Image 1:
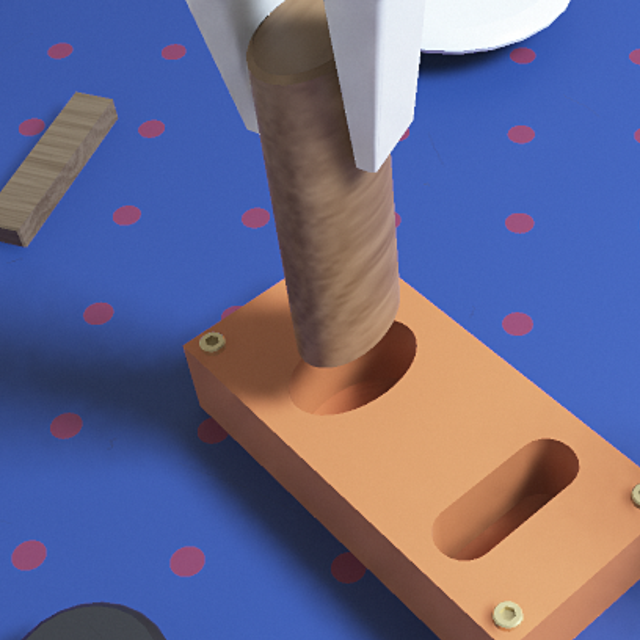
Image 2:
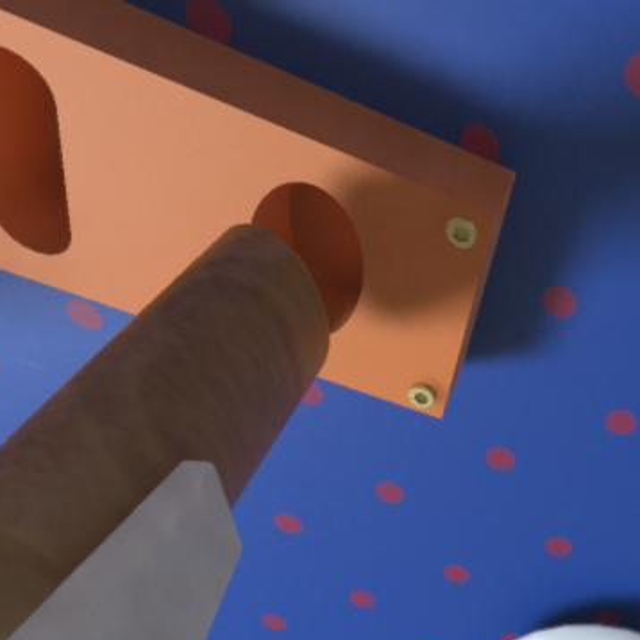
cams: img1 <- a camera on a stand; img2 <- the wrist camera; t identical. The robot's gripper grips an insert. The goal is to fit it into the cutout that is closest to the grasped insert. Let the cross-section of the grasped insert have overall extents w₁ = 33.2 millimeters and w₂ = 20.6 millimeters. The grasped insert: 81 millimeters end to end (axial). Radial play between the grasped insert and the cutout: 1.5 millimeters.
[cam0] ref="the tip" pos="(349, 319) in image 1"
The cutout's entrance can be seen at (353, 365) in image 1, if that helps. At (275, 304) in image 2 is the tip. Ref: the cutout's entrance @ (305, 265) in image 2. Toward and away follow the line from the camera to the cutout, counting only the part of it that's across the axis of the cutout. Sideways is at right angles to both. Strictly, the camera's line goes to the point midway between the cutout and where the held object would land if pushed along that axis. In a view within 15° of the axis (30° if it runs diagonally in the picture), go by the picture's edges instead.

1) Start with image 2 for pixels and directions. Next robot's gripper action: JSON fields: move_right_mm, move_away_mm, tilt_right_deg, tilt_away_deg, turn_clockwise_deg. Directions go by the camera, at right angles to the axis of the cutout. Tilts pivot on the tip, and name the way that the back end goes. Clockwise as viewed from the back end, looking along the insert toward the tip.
{"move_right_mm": -0.2, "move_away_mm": -0.3, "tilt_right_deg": 0, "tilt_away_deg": 0, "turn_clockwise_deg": 19}
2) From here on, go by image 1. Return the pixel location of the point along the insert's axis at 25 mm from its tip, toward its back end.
(340, 244)
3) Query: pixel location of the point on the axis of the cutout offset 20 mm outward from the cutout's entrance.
(347, 311)
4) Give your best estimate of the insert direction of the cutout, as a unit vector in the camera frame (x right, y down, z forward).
[0.04, 0.59, 0.80]
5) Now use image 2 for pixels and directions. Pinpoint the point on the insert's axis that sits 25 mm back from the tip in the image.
(220, 373)
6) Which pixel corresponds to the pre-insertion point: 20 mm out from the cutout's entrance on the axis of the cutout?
(268, 311)
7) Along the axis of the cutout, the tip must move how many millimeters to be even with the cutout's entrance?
16.6 mm
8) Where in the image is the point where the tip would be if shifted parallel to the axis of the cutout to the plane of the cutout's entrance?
(306, 267)
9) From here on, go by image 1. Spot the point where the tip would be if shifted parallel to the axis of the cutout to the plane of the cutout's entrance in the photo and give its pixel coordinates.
(354, 364)
